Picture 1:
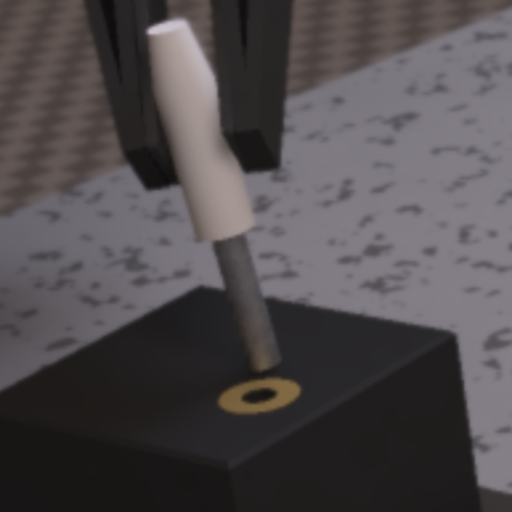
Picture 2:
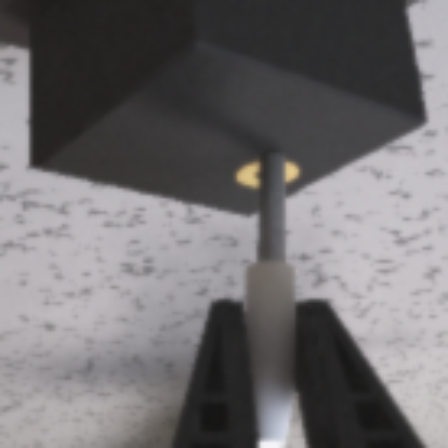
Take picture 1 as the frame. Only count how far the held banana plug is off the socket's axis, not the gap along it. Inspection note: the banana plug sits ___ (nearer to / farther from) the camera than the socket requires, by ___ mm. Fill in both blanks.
Farther from, 7 mm
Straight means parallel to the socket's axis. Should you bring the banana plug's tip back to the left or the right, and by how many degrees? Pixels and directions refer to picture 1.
The left, 6°
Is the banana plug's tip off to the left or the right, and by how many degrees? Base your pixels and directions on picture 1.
The right, 6°
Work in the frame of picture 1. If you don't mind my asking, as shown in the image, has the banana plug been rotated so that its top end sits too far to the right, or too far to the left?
Its top end sits 6° too far to the left.
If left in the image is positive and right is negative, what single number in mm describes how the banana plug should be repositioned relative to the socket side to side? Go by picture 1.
+1 mm
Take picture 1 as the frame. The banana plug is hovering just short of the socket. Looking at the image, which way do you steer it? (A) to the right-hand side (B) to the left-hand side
B
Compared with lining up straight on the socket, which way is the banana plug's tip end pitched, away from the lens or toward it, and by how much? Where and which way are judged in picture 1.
Toward the lens, 2°
